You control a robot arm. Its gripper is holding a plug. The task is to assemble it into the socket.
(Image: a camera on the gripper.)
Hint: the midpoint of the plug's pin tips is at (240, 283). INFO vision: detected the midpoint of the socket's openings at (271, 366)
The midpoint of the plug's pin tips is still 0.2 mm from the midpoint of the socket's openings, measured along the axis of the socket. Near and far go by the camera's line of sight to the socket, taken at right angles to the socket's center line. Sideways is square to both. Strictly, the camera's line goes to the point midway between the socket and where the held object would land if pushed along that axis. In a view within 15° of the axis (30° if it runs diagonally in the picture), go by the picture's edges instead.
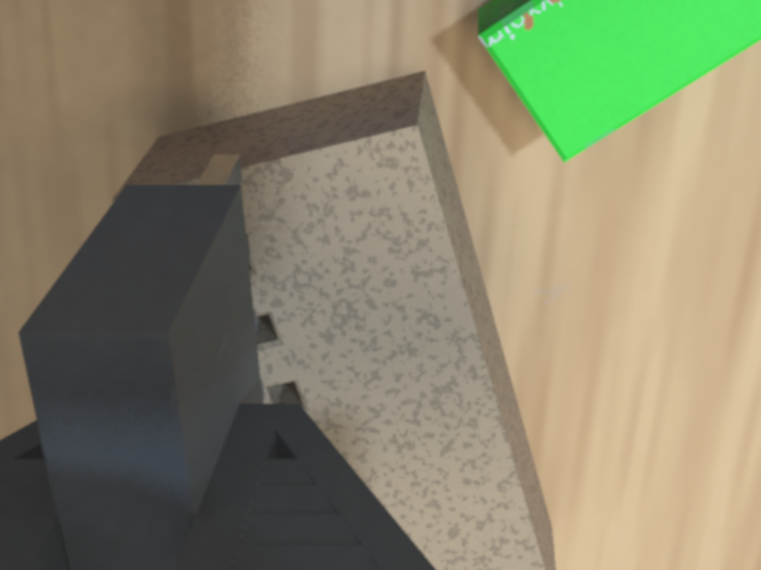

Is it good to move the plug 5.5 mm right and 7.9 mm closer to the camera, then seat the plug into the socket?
Not yet. That move goes the wrong way. Twist the plug 14° counterclockwise, as seen from its tail end. Move the plug 5.5 mm right and 7.9 mm farther from the camera. Then guide it straight in.
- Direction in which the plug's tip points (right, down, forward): [0.00, -0.46, 0.89]
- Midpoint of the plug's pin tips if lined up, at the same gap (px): (271, 366)
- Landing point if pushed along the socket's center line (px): (240, 282)
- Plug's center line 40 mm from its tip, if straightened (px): (131, 548)
